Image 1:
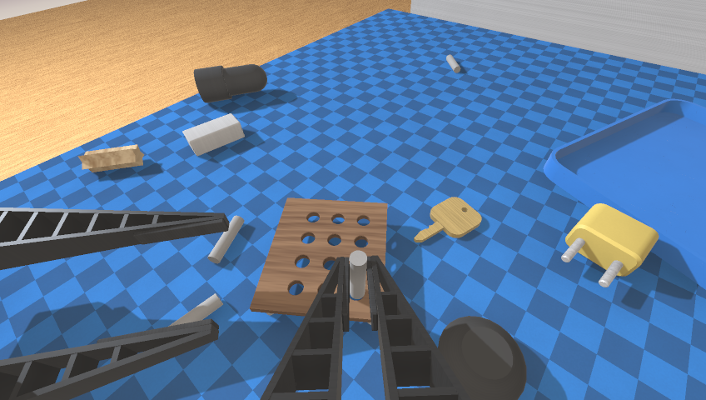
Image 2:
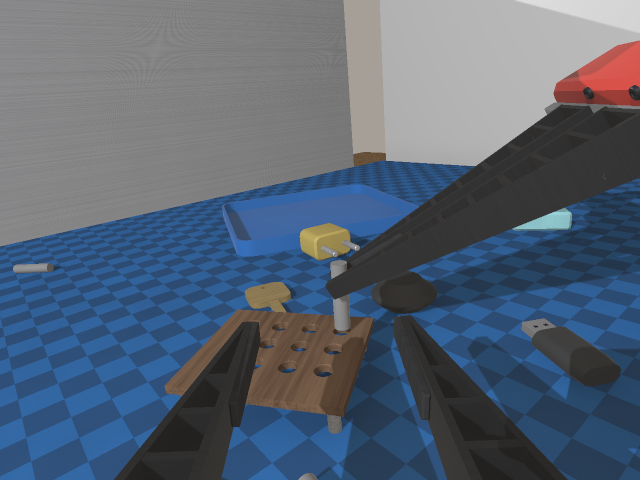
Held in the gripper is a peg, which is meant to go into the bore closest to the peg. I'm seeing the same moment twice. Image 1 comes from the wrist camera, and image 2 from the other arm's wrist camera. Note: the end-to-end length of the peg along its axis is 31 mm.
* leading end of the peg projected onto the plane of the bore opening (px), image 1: [357, 293]
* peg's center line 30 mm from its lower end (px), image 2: [338, 266]
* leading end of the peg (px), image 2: [342, 326]
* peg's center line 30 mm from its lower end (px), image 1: [358, 259]
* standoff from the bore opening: 1.6 mm
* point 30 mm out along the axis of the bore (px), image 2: [336, 270]
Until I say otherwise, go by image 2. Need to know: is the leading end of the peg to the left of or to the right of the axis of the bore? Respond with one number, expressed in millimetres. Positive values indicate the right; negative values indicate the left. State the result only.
0.6
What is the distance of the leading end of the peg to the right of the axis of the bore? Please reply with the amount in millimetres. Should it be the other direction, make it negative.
0.6
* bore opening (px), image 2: [341, 330]
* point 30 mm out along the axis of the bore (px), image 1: [354, 260]
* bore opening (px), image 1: [356, 292]
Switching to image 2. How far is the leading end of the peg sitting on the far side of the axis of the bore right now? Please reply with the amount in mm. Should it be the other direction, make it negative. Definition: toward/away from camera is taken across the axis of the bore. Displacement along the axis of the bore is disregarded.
0.5
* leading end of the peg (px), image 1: [357, 292]
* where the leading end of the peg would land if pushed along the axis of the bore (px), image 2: [343, 329]
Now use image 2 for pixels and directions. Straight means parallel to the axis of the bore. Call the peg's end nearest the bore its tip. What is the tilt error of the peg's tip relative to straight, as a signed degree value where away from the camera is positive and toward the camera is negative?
-2°
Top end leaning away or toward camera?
away
